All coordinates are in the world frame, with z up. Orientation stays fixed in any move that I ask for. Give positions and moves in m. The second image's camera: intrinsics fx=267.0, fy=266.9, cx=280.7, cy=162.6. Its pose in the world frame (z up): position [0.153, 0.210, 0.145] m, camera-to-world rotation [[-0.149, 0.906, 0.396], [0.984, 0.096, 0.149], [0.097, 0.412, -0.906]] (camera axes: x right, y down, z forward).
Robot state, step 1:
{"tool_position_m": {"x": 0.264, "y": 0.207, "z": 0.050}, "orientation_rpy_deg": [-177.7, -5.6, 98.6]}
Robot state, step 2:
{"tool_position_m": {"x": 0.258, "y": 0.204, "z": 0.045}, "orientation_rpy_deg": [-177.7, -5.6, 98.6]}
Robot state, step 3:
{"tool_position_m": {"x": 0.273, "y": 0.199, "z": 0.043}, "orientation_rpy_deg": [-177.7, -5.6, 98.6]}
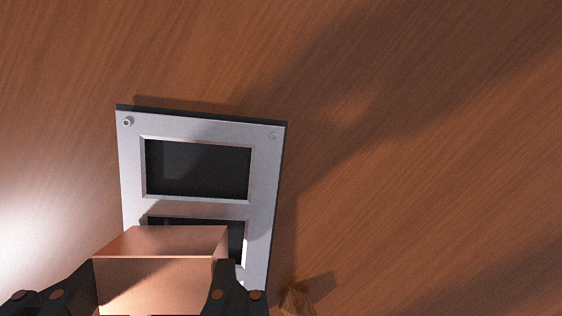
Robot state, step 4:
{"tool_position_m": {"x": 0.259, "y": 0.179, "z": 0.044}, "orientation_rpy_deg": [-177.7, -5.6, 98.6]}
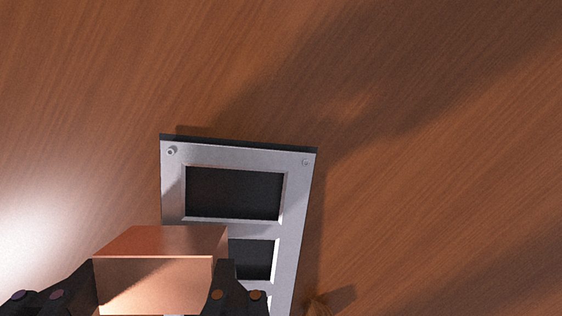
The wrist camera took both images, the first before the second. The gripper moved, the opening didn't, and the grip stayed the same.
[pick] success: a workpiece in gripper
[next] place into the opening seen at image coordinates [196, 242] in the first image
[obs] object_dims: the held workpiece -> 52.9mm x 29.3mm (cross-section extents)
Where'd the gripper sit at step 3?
{"x": 0.273, "y": 0.199, "z": 0.043}
